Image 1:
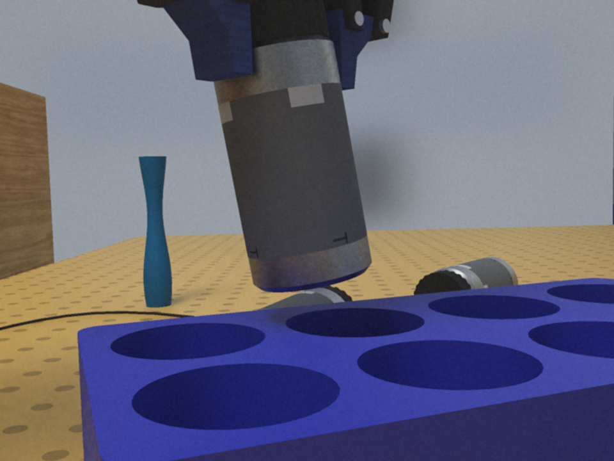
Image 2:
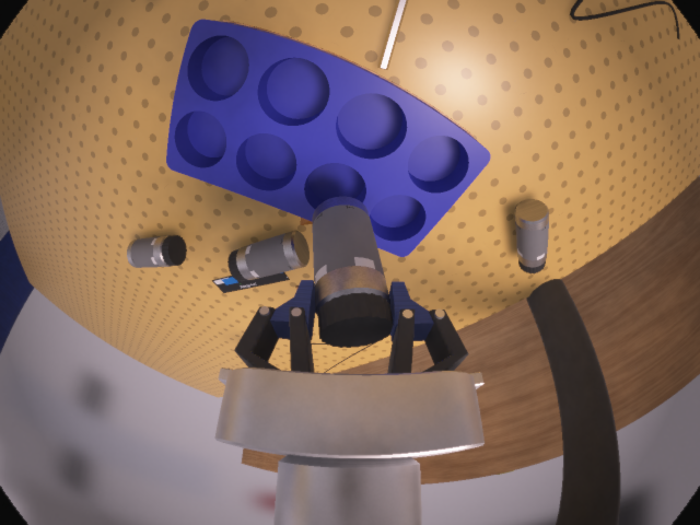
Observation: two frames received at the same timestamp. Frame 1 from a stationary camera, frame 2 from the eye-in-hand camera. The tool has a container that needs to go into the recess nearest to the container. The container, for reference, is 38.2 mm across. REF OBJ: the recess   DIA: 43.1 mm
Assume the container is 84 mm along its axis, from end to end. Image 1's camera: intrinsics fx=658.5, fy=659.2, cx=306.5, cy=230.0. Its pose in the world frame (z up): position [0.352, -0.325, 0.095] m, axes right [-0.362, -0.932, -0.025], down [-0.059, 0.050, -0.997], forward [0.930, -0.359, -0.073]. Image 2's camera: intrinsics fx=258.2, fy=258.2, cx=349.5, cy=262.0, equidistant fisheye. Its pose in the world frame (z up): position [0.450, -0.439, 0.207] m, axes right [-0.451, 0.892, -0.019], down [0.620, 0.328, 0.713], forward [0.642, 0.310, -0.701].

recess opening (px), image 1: (354, 321)
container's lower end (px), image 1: (313, 277)
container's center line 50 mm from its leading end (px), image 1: (284, 121)
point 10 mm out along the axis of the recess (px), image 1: (353, 289)
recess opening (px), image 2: (335, 191)
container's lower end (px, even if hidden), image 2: (340, 217)
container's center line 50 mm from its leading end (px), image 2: (348, 276)
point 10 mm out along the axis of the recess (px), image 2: (334, 198)
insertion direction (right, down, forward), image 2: [0.02, -0.71, 0.70]
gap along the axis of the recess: 13.0 mm
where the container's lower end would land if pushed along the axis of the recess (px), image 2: (341, 206)
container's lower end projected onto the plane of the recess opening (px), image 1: (314, 318)
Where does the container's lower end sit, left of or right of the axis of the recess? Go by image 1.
left
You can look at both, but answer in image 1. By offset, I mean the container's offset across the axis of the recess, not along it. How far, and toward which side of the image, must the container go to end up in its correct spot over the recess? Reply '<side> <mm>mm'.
right 12.6mm
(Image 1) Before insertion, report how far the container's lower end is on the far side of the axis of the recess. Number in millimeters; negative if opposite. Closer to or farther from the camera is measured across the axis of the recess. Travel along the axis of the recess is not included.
5.3
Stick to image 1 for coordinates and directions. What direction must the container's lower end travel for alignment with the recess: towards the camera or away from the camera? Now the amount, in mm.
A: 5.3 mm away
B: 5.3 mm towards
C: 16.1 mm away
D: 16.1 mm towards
B
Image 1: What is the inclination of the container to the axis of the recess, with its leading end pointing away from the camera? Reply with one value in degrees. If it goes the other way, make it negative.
3
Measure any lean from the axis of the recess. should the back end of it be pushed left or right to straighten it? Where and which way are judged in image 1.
right
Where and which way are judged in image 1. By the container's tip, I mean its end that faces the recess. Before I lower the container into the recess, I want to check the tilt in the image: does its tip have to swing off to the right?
No
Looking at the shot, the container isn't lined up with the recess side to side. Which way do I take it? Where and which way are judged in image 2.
Left
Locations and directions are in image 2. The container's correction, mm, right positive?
-5.5 mm
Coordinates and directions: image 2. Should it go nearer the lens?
Yes
